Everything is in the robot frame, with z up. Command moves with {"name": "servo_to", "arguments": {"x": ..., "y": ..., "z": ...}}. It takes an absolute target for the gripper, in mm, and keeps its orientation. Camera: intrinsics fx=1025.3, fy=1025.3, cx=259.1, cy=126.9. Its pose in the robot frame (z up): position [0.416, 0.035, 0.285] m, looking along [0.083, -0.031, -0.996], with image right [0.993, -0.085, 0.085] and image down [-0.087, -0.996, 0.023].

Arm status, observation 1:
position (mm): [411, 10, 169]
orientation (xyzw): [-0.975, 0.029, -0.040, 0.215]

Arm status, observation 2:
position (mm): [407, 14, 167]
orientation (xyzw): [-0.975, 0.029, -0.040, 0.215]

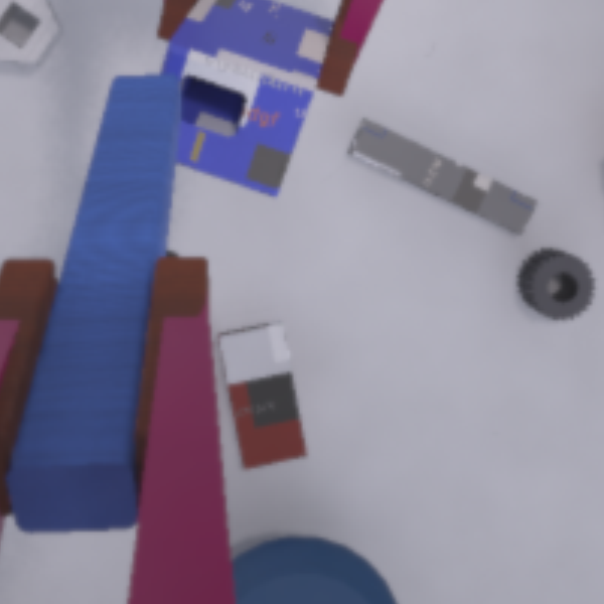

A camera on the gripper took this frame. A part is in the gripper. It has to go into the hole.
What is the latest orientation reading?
[-0.975, 0.029, -0.040, 0.215]
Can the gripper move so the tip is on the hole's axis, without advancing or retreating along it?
{"name": "servo_to", "arguments": {"x": 417, "y": 11, "z": 169}}
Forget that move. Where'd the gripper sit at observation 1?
[411, 10, 169]
